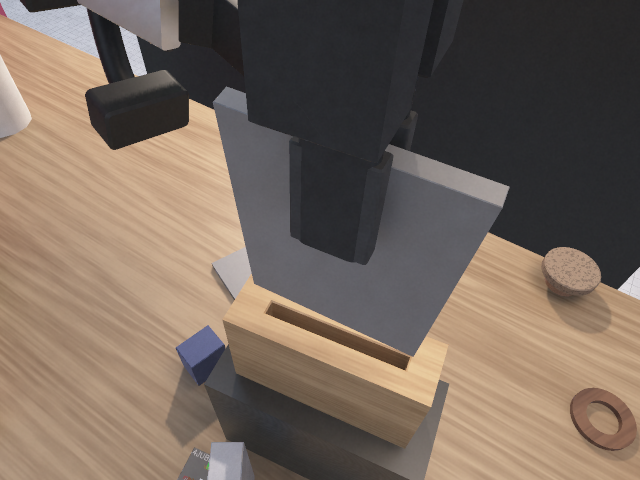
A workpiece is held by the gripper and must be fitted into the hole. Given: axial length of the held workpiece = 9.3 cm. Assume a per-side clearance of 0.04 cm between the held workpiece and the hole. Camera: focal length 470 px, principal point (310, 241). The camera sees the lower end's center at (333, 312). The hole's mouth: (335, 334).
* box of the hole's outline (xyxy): [265, 301, 410, 370]
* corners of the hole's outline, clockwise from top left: (271, 301), (410, 356), (406, 370), (265, 312)
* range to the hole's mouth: 21.6 cm
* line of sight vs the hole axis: 28°
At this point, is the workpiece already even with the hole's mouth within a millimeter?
no
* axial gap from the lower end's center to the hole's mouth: 33.2 mm
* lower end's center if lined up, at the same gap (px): (340, 294)
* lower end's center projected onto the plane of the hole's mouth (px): (329, 350)
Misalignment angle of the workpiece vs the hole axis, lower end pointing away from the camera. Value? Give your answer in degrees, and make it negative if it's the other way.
7
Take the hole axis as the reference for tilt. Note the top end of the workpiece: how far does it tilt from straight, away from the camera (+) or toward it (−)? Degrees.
-7°
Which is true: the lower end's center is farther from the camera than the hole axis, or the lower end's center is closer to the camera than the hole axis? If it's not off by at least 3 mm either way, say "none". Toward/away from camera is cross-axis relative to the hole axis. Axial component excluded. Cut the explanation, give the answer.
closer
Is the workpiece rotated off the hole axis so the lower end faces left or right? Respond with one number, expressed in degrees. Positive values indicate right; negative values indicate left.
0
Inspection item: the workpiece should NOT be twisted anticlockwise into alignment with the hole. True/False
False
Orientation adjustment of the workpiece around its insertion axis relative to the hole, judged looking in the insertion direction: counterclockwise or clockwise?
counterclockwise
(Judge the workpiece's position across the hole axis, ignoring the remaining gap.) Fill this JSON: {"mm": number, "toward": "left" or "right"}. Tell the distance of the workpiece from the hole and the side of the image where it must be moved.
{"mm": 2.0, "toward": "right"}
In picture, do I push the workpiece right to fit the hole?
Yes
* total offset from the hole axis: 8.7 mm
